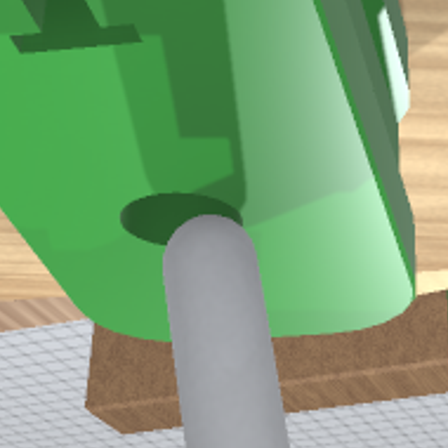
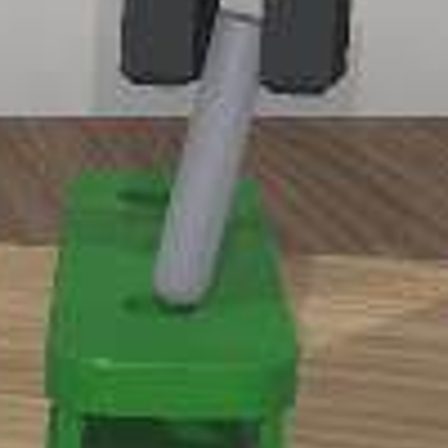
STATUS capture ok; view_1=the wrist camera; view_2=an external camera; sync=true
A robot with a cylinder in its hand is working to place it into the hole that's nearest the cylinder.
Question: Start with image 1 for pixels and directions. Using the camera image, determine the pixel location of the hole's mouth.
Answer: (181, 220)
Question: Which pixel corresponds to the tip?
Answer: (203, 220)
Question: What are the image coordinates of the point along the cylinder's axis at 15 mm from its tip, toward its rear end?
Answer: (230, 401)
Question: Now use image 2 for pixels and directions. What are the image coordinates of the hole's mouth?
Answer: (159, 305)
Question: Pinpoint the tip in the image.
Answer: (174, 303)
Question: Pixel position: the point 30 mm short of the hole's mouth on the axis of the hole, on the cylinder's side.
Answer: (168, 85)
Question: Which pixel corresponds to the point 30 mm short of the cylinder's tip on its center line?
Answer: (228, 90)
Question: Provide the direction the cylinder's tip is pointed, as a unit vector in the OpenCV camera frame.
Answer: [-0.24, 0.94, 0.23]
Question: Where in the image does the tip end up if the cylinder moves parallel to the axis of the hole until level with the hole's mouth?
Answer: (174, 305)
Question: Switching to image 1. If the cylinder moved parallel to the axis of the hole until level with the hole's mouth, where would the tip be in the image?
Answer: (203, 217)
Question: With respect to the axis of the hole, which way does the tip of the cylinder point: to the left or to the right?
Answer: Left
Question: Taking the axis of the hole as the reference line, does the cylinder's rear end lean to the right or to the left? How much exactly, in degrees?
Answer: Right, 11°
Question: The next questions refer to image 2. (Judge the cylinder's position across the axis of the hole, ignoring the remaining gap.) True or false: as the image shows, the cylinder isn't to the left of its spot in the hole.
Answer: True
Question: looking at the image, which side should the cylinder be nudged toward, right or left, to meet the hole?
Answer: left
